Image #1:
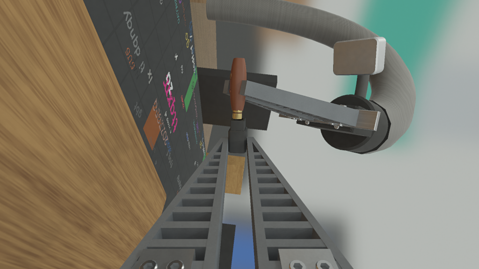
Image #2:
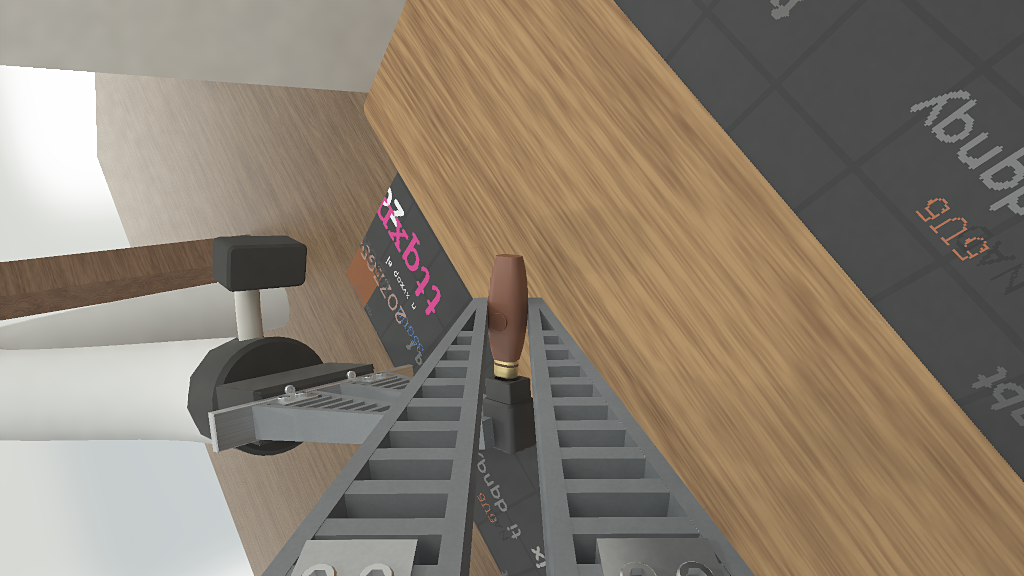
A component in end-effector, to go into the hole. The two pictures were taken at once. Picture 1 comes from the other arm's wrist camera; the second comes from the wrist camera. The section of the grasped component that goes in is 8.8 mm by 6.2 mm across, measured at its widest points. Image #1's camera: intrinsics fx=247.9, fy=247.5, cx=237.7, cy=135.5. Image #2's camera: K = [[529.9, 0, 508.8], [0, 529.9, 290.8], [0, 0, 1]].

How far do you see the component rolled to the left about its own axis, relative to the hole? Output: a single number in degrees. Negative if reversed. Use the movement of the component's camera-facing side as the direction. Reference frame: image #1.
-17

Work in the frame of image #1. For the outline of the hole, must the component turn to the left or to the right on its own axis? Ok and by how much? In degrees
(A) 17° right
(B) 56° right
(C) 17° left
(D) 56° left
C

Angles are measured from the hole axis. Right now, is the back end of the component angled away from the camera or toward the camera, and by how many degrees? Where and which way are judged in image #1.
Away from the camera, 7 degrees

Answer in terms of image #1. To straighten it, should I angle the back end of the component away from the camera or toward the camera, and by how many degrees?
Toward the camera, 7 degrees

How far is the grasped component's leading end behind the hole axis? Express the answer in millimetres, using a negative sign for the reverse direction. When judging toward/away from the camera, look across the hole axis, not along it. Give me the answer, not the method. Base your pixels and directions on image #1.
-1.5

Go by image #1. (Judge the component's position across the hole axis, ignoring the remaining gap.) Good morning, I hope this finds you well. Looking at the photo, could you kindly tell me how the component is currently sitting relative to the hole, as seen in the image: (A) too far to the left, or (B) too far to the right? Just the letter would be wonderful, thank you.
A

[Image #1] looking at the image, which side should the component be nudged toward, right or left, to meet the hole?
right

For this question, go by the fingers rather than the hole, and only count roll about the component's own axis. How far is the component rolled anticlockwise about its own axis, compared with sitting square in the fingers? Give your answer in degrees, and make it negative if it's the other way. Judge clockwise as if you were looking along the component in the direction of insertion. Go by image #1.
-31
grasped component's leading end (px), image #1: (237, 118)
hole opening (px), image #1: (238, 119)
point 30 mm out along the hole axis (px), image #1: (238, 76)
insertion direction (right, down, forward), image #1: [-0.01, 0.96, 0.27]
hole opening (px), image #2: (507, 377)
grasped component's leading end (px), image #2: (506, 375)
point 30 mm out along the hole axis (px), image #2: (503, 291)
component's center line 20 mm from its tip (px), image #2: (507, 319)
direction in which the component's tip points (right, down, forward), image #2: [-0.03, 0.98, 0.19]
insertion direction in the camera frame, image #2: [0.05, 0.99, 0.10]
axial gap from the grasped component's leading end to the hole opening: 0.6 mm
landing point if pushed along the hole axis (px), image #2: (506, 376)
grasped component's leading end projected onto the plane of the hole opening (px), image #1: (237, 119)

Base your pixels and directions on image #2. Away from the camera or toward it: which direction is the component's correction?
Toward the camera.

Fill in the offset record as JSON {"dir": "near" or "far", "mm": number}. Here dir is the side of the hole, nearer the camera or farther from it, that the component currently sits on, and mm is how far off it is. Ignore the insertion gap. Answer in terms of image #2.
{"dir": "far", "mm": 1.6}

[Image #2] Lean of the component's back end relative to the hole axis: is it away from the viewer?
no

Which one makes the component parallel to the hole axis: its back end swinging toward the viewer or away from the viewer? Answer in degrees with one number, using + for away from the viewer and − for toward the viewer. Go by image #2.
6
